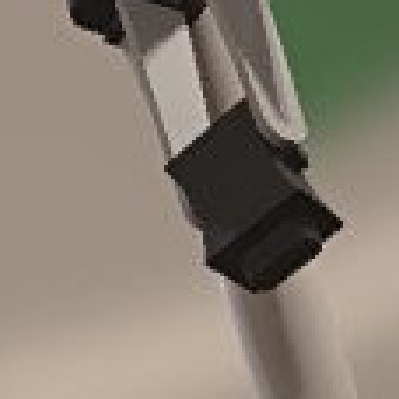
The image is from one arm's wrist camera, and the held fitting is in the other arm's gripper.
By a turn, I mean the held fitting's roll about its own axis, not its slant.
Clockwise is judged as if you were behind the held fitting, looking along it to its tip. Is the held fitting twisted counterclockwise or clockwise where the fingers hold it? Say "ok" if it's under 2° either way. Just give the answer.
Counterclockwise
